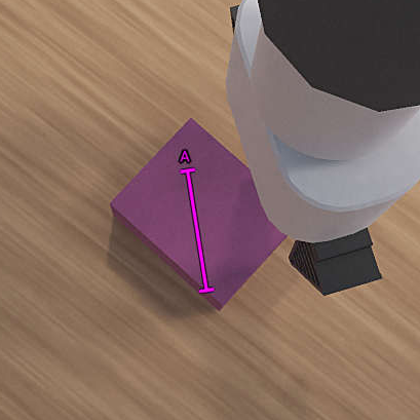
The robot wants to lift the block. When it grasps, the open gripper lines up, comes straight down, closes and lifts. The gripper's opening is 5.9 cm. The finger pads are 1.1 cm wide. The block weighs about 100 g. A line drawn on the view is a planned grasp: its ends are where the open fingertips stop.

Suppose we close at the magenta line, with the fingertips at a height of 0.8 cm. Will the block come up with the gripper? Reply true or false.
false
